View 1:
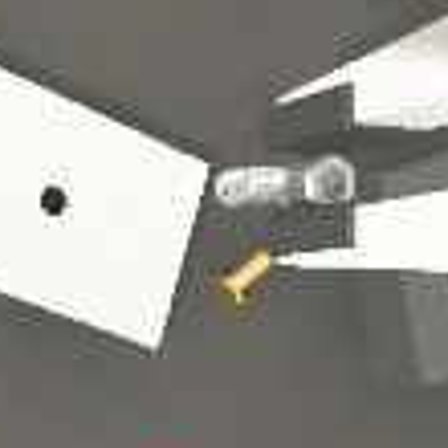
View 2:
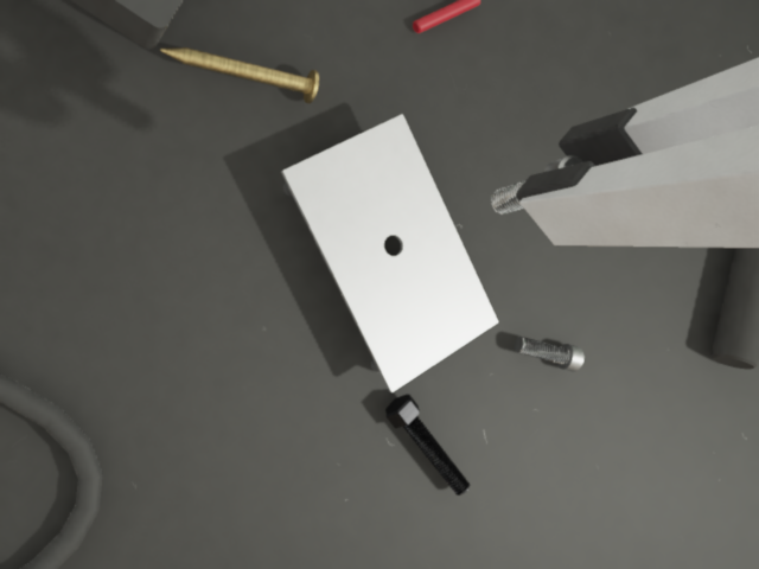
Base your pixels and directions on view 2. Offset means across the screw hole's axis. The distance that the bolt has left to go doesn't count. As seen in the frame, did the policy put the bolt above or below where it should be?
Above
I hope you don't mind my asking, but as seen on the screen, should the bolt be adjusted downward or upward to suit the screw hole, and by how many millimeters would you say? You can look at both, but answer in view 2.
Downward, 5.2 mm
